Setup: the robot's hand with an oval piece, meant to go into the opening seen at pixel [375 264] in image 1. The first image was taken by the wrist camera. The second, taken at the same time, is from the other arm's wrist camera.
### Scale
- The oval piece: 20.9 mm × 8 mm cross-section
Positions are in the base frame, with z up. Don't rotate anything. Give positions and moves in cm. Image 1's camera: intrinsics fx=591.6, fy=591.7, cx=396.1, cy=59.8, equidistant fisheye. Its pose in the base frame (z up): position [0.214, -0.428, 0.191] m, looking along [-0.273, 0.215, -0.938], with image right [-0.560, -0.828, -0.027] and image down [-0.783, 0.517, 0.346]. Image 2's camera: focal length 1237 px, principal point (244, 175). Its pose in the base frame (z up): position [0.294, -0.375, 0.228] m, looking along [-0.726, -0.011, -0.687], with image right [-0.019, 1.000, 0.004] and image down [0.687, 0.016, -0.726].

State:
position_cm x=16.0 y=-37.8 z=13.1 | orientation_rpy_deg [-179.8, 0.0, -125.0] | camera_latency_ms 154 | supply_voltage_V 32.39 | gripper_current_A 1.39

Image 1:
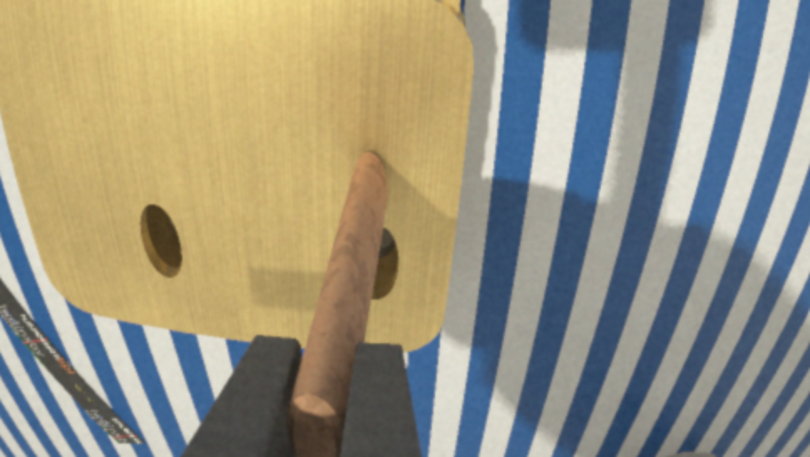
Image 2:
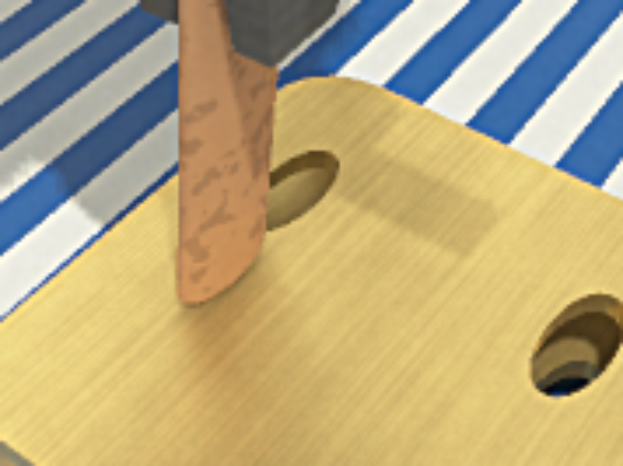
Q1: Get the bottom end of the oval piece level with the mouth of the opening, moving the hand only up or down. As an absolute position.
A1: x=16.0 y=-37.8 z=13.1
